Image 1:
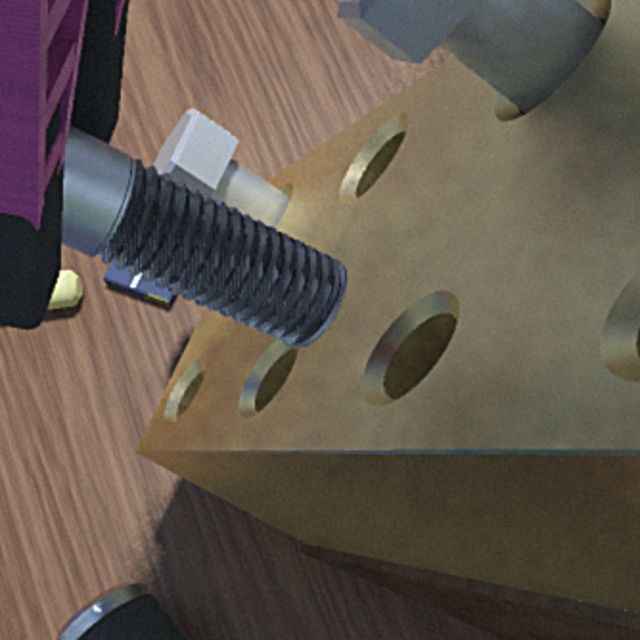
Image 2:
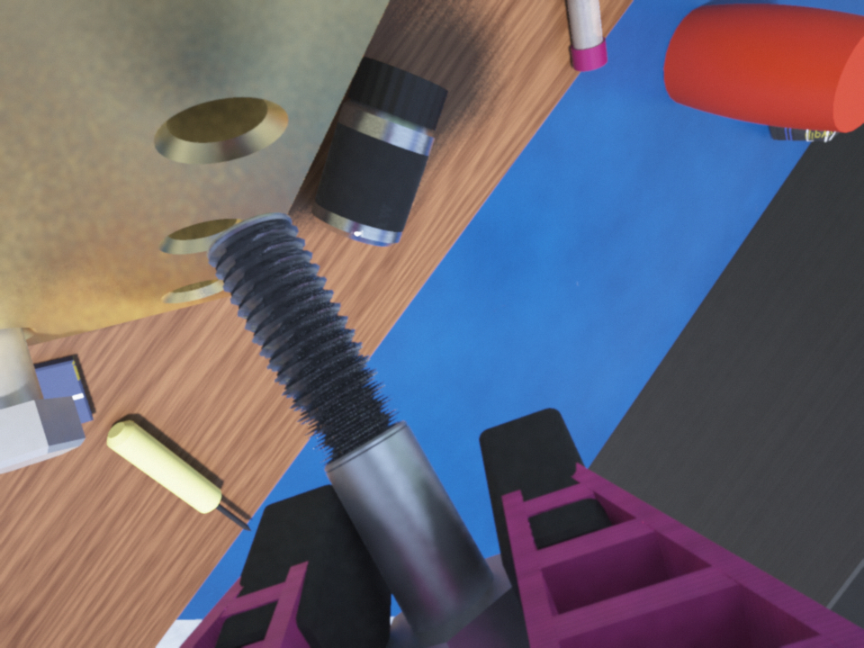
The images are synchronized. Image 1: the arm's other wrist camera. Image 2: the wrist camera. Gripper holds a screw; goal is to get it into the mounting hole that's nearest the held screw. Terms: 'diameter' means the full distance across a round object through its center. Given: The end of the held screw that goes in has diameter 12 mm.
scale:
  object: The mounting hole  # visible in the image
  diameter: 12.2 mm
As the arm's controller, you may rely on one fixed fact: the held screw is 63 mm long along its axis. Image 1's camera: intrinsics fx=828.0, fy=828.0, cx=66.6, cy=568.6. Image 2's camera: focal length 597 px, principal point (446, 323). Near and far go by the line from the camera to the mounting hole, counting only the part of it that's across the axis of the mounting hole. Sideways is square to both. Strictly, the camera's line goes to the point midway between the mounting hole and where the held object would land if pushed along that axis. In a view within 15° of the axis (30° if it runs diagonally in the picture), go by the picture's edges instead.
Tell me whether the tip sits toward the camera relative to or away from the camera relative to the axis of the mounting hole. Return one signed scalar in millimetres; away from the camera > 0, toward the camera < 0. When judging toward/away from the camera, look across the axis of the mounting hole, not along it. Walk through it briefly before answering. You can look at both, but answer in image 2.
Image 2: tip at (248, 236), mounting hole at (223, 133)
Image 1: tip at (317, 305), mounting hole at (407, 348)
Let g be the gap along the axis, d the offset away from image 2's camera, and s the offset to the right in image 2
s ≈ -1.2 mm
In image 2 it looks 12.6 mm out along the axis: 0.9 g + 0.44 d = 12.6
In image 1 it looks 1.4 mm across the axis (down is positive): 0.6 d + 0.8 s = 1.4
Solving: g = 12.1 mm, d = 3.9 mm
Answer: 3.9

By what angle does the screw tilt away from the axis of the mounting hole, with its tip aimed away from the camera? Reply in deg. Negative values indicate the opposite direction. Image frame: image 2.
4

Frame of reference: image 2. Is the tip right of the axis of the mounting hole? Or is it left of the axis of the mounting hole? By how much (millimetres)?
left, 1.2 mm

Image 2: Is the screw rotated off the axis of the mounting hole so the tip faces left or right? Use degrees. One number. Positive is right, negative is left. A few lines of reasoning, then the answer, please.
Tip at (248, 236)
50 mm back along its center line: (444, 585)
If it were straight, that would be at (377, 613)
The difference has a component of 71.4 px right
At about 8.38 px/mm, that's 71.4 / 8.38 = 8.5 mm
Its back end leans asin(8.5 / 50) = 10° that way, so its tip points left
Answer: -10

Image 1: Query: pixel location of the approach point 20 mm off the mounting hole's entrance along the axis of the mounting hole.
(283, 269)

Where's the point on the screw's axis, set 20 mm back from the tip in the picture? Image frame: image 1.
(186, 243)

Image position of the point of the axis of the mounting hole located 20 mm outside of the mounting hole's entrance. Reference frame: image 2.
(275, 284)

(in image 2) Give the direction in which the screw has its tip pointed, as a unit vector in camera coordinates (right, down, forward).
[-0.50, -0.86, 0.08]

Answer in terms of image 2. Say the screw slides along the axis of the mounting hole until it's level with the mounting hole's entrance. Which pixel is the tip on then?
(219, 149)

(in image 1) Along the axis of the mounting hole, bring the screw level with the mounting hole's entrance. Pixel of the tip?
(388, 350)

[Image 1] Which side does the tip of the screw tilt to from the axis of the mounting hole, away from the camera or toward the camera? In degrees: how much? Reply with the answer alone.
away, 9°

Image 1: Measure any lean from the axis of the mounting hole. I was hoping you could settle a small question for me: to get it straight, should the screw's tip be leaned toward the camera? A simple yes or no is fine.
Yes
